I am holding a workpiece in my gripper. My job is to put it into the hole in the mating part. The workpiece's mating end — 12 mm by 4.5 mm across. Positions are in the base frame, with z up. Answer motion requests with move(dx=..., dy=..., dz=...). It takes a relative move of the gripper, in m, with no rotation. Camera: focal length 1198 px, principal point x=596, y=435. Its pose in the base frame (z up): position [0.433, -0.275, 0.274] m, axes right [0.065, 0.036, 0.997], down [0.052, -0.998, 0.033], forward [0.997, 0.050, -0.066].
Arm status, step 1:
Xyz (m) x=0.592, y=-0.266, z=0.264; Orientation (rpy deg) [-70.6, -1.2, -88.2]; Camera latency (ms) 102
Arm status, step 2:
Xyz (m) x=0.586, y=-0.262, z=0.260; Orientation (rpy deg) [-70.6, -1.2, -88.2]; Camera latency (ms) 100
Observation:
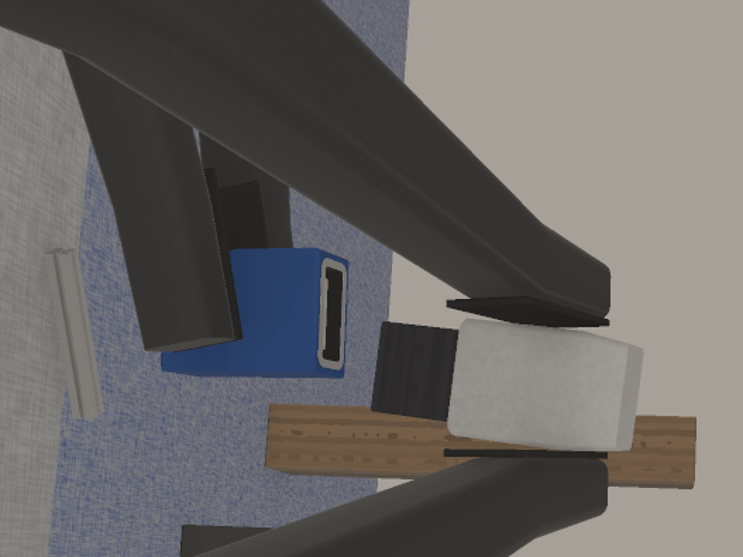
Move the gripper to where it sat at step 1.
move(dx=0.006, dy=-0.004, dz=0.004)
